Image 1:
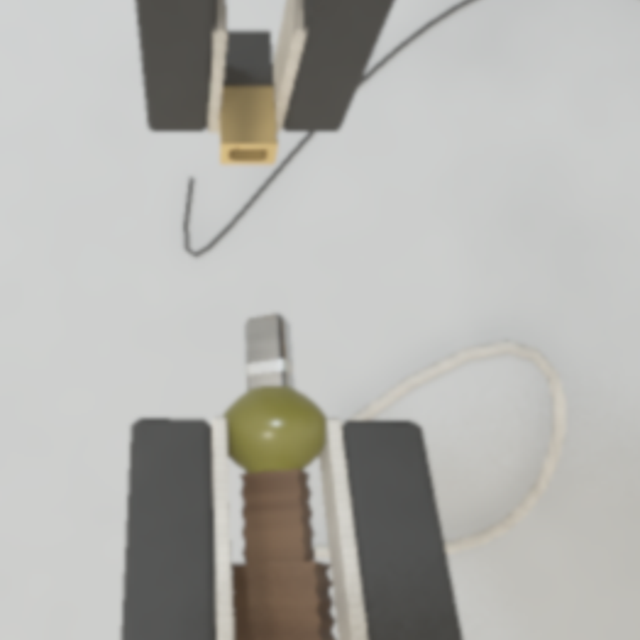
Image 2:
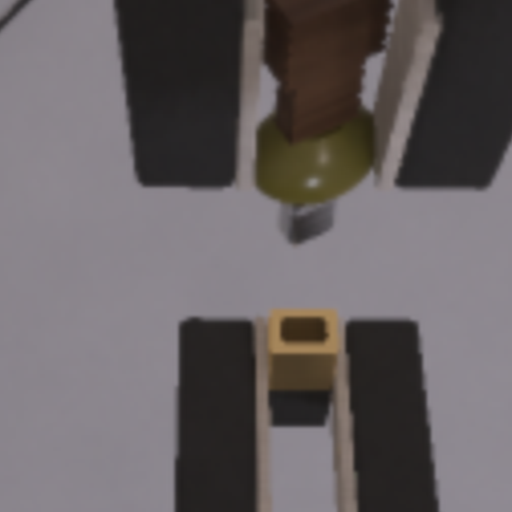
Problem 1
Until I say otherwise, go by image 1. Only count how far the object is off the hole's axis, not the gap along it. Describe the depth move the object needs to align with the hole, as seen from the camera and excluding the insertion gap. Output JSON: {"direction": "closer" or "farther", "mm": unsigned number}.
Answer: {"direction": "farther", "mm": 2}

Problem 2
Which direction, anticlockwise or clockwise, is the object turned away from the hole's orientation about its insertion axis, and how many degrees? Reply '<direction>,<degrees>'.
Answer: anticlockwise,28

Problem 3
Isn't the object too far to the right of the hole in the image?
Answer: Yes

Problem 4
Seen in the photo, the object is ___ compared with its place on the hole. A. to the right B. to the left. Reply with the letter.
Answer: A

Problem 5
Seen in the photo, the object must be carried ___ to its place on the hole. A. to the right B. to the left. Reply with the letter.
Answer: B

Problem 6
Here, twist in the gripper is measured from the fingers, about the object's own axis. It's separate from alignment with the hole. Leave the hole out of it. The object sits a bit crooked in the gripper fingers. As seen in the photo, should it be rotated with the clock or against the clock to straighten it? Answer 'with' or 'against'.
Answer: with

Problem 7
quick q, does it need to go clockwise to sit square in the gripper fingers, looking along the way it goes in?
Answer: yes
